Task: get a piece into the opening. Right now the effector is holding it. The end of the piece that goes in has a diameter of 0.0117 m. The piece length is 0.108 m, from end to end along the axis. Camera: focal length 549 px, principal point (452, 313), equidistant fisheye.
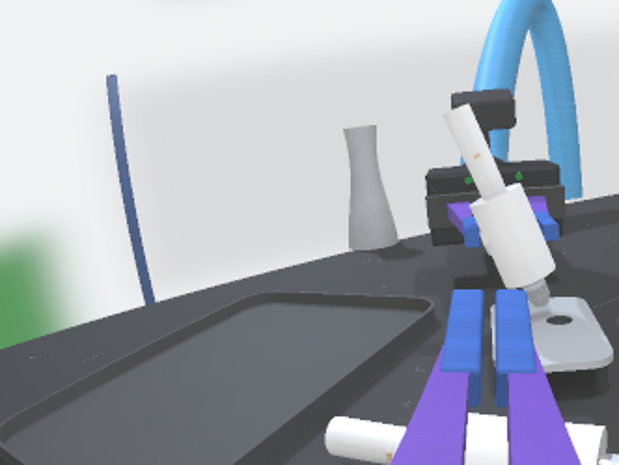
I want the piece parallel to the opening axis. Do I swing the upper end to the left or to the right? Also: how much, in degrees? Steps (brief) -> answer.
Tip at (542, 304)
50 mm back along its center line: (504, 215)
If it were straight, that would be at (537, 208)
The difference has a component of 33.6 px to the left
At about 2.02 px/mm, that's 33.6 / 2.02 = 16.6 mm
Its upper end leans asin(16.6 / 50) = 19° that way, so its tip points to the right
Answer: Right, 19°
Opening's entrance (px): (559, 320)
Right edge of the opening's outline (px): (571, 319)
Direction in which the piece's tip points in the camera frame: [0.42, 0.87, 0.27]
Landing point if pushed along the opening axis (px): (542, 311)
